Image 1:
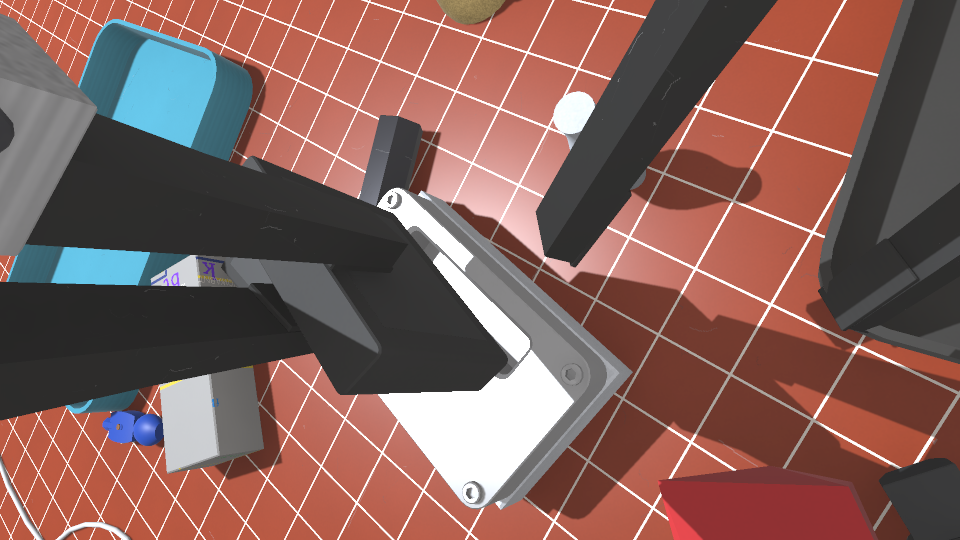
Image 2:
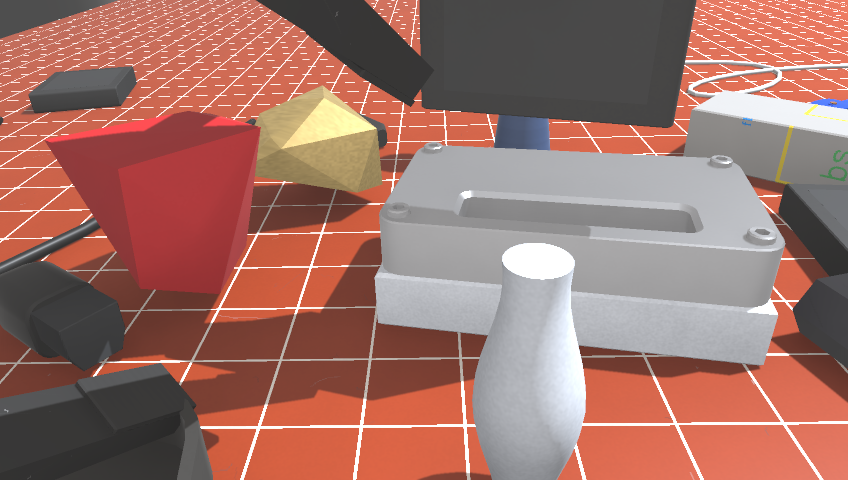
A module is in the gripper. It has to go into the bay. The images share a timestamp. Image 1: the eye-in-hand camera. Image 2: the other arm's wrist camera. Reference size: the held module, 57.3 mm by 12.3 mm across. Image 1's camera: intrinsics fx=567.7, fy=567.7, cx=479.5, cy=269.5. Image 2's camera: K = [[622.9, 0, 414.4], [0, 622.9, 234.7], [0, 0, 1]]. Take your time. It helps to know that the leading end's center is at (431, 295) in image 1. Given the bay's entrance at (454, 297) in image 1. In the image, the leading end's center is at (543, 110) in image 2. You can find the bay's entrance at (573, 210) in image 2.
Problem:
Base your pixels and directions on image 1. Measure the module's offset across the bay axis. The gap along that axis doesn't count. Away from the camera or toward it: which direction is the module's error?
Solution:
Toward the camera.
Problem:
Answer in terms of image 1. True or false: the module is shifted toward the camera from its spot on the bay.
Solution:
True
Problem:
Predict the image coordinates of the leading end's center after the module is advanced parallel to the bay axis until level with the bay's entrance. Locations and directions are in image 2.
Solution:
(535, 215)
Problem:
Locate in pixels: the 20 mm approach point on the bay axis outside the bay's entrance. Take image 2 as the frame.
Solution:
(580, 136)
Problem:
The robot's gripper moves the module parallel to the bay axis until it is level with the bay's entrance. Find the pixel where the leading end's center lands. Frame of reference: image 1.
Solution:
(482, 304)
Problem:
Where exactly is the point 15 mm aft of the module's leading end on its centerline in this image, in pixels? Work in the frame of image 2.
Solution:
(548, 45)
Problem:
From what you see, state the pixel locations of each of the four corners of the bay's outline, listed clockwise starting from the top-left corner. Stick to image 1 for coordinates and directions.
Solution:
(413, 226), (531, 342), (502, 378), (390, 259)
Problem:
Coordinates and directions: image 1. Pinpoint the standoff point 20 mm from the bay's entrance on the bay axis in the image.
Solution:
(418, 290)
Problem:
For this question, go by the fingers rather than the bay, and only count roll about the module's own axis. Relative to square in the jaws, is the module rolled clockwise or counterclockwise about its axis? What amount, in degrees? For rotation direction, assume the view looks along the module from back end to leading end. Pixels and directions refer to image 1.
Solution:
Clockwise, 5°
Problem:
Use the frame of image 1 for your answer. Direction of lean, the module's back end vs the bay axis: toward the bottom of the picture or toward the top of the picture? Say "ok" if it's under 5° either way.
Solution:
ok
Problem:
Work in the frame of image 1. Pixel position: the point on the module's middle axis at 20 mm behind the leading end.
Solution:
(384, 284)
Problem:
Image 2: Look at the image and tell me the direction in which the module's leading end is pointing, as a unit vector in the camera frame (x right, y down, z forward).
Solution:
[0.03, 0.87, 0.49]
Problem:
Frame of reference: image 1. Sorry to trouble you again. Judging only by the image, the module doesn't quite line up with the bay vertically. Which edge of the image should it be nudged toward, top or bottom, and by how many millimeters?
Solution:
Top, 0.6 mm
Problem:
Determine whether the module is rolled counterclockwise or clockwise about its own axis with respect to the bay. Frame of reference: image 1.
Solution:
Clockwise
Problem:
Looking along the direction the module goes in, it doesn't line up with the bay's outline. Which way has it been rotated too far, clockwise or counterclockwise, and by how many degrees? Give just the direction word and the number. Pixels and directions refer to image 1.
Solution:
clockwise 6
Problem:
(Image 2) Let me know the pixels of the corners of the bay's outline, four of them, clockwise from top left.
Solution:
(465, 191), (689, 206), (699, 231), (456, 214)
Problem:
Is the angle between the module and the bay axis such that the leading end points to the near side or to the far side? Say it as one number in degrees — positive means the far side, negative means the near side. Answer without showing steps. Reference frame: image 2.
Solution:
1
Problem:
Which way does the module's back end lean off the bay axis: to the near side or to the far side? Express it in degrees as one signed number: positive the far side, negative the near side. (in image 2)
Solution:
-1
